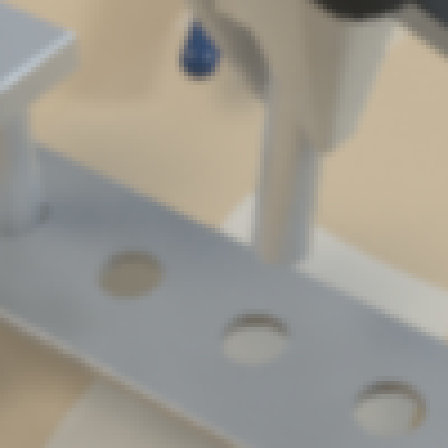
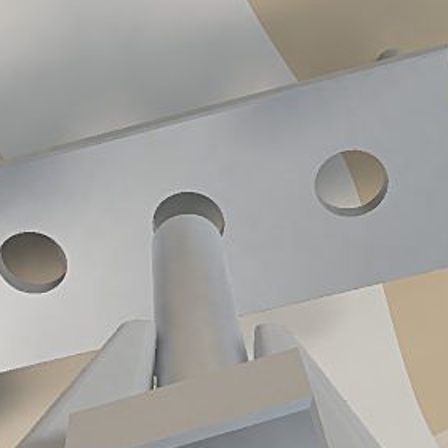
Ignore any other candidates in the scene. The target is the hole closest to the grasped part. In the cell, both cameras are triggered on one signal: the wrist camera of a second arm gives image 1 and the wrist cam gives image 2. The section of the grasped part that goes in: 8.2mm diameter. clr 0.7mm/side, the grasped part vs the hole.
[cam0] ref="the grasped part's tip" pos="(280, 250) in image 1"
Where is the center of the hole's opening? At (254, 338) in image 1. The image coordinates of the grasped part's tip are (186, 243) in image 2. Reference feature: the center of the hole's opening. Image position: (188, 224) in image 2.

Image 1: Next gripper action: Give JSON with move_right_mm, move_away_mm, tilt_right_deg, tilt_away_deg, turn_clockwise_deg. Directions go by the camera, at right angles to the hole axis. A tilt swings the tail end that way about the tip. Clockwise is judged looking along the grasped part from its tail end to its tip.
{"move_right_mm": -3.9, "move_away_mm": -2.5, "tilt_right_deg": -7, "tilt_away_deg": 2, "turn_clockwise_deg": 0}
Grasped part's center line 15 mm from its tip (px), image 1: (291, 165)
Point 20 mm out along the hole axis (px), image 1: (249, 227)
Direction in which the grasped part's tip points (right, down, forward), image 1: [-0.11, 0.81, 0.57]
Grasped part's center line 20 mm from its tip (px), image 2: (197, 331)
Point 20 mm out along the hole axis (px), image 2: (182, 308)
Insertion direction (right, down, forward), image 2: [0.01, -0.36, 0.93]
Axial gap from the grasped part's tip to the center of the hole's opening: 14 mm
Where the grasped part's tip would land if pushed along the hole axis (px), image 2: (190, 192)
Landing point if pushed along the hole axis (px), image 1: (283, 323)

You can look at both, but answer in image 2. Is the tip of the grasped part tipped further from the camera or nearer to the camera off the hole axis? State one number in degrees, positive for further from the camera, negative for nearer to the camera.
5
